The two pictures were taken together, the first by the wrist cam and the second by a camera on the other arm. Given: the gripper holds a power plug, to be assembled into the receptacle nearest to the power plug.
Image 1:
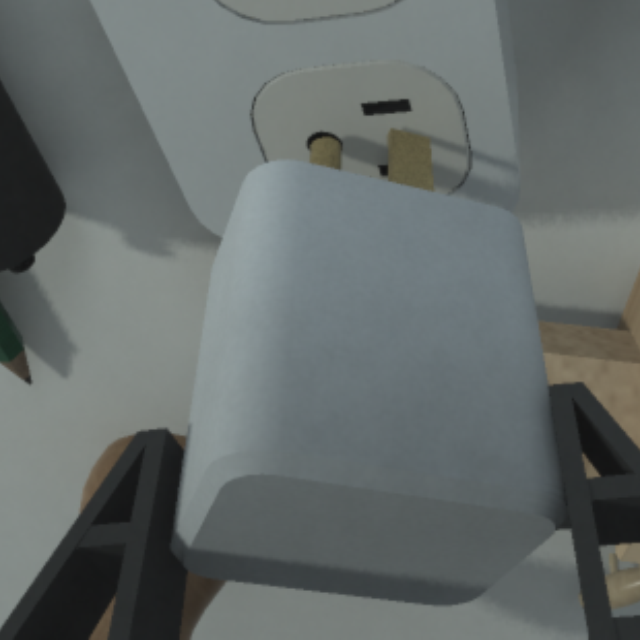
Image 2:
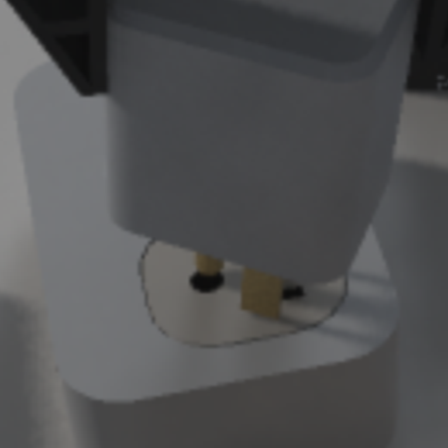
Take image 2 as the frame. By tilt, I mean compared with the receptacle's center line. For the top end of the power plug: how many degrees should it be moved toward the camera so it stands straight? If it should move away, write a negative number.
-3°

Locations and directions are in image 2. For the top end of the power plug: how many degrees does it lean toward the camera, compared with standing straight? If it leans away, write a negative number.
+3°

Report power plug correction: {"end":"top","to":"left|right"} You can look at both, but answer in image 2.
{"end":"top","to":"left"}

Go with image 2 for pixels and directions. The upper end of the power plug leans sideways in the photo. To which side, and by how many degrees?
Right, 6°

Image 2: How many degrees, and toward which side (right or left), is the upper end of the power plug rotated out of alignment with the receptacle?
6° to the right

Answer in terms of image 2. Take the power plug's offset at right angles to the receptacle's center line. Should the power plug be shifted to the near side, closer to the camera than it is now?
No

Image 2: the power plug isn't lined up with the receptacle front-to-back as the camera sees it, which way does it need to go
back, away from the camera

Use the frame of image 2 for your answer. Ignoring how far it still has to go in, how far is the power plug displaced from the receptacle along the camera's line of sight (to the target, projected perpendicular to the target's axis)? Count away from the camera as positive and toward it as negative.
-1.7 mm

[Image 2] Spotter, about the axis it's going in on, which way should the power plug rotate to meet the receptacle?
Counterclockwise

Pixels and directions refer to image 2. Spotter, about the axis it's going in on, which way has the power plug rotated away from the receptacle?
Clockwise

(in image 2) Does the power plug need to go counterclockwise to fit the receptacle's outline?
Yes
